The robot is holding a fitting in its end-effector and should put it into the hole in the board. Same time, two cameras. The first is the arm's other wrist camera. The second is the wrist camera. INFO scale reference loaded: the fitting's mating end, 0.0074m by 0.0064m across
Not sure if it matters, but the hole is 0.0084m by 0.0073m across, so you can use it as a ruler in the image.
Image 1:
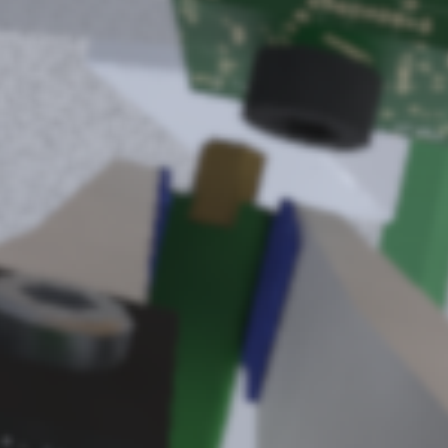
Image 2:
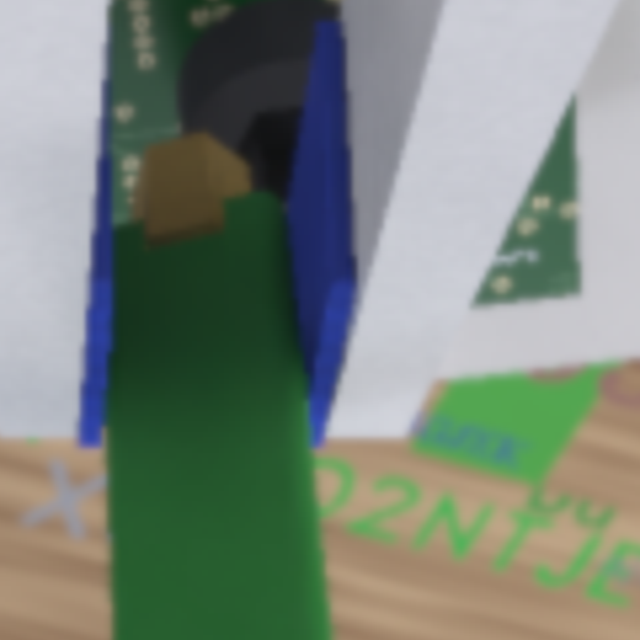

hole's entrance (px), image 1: [305, 129]
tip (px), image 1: [234, 148]
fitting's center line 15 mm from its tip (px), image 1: [201, 286]
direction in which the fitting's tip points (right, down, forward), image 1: [0.23, -0.95, 0.20]
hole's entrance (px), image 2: [295, 155]
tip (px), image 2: [188, 177]
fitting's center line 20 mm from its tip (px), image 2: [204, 393]
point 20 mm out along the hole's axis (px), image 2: [319, 365]
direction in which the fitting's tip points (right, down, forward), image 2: [0.00, -0.71, 0.71]
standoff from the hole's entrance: 4 mm
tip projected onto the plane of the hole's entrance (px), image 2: [185, 135]
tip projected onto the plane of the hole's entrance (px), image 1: [243, 110]
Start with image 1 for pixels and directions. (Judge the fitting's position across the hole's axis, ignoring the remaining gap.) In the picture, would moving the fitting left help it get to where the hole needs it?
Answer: No
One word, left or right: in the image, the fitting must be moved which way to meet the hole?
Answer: right
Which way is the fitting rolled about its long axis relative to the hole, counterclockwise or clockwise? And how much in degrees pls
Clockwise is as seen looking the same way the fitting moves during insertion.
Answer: counterclockwise, 9.2°
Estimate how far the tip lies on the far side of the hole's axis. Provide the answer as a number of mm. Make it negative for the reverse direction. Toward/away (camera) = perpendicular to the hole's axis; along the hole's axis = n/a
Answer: -2
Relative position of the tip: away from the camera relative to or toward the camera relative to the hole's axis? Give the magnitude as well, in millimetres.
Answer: toward, 2 mm
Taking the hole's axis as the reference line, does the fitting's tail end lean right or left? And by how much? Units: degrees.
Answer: 0.0°
